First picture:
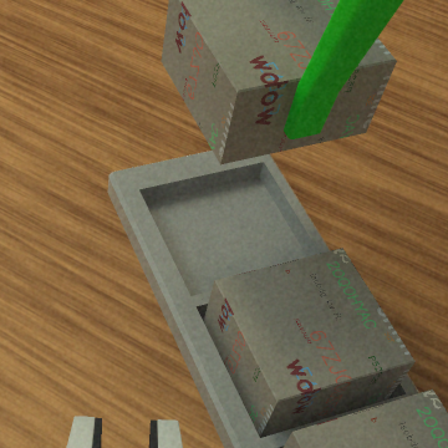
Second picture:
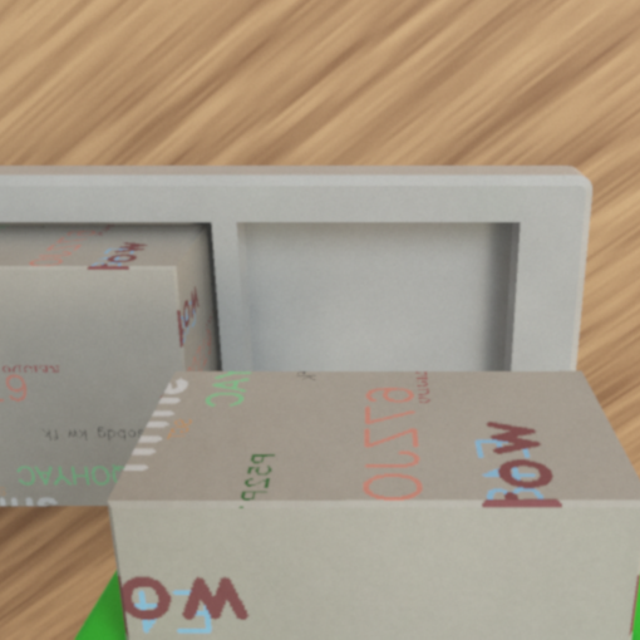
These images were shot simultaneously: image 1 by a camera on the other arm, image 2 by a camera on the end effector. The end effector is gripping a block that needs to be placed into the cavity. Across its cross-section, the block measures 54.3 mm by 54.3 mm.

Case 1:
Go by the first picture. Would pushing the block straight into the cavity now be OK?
Yes. It's lined up and straight, so push it straight in.
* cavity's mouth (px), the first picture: (229, 224)
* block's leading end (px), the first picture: (260, 97)
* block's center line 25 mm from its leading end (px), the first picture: (277, 34)
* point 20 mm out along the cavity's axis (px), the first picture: (238, 191)
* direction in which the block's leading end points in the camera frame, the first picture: [-0.04, 0.53, 0.85]
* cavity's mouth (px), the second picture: (378, 351)
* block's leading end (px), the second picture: (378, 537)
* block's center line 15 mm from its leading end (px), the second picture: (378, 612)
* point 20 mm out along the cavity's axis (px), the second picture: (378, 393)
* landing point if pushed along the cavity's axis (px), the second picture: (378, 345)
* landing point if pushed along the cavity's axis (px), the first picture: (226, 225)
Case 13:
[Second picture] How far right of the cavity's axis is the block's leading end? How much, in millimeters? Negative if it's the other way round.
0.0
